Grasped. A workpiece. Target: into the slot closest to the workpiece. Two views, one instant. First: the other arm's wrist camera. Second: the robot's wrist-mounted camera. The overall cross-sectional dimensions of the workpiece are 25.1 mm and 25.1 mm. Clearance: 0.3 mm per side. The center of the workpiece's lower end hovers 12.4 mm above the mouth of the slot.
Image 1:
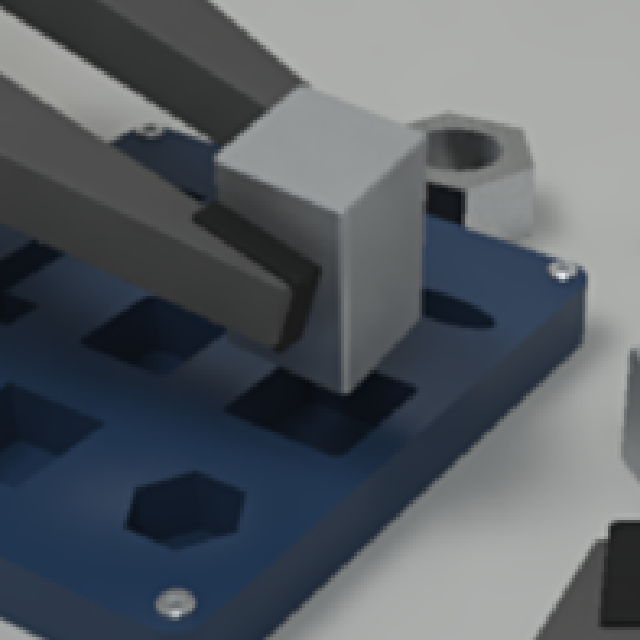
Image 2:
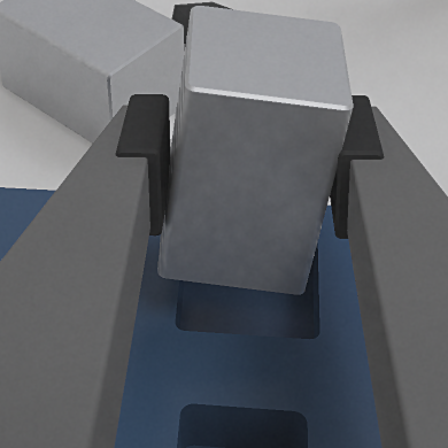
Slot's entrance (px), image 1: [322, 399]
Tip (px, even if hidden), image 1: [325, 329]
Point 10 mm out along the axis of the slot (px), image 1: [320, 352]
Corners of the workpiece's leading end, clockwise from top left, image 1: [228, 342], [307, 267], [420, 317], [345, 395]
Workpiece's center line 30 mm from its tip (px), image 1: [323, 192]
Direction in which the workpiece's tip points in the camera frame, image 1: [-0.07, 0.68, 0.73]
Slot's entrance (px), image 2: [249, 278]
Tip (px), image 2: [231, 237]
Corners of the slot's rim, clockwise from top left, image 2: [185, 223], [317, 230], [320, 339], [174, 330]
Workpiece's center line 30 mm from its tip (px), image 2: [258, 100]
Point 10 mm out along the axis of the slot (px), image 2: [250, 242]
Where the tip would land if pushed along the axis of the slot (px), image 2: [229, 282]
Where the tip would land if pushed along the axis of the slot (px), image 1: [327, 387]
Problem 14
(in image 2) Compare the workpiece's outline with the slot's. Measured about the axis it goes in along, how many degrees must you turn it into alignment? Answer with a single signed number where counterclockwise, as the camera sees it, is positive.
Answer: -1.7 degrees
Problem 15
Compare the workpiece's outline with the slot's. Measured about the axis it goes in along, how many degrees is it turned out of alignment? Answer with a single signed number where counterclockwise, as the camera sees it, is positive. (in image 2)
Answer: +1.7 degrees
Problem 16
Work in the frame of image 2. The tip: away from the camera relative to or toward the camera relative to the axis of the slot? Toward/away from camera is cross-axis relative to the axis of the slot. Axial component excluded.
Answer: Toward
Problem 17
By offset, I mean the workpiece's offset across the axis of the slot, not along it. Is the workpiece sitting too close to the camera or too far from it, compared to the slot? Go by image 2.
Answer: Too close
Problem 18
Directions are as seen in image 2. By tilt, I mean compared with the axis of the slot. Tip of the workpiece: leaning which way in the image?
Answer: Left
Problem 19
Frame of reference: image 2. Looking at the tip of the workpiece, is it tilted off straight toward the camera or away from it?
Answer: Toward
